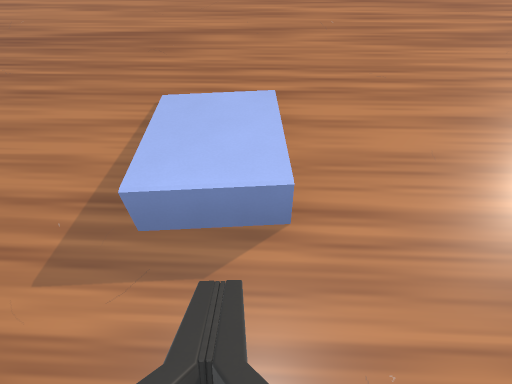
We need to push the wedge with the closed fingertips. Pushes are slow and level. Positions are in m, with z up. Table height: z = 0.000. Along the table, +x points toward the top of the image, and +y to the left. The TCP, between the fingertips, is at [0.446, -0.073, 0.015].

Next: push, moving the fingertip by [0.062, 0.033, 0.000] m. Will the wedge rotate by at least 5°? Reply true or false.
true

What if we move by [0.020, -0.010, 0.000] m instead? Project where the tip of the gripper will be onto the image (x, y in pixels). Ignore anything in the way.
[260, 252]

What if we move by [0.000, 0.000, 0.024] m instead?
[211, 279]

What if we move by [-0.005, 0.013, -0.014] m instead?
[182, 353]
